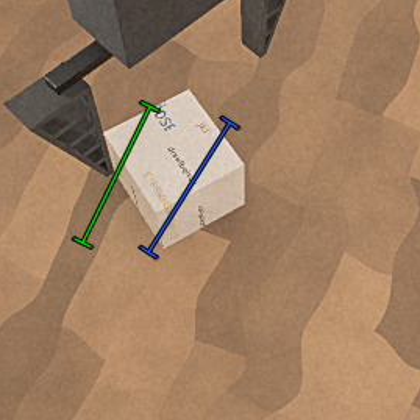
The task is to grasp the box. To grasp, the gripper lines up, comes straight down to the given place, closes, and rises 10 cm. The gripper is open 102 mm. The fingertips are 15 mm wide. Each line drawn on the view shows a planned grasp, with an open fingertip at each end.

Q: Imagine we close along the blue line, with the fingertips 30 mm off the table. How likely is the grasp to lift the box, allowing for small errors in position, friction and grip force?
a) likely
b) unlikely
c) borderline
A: a
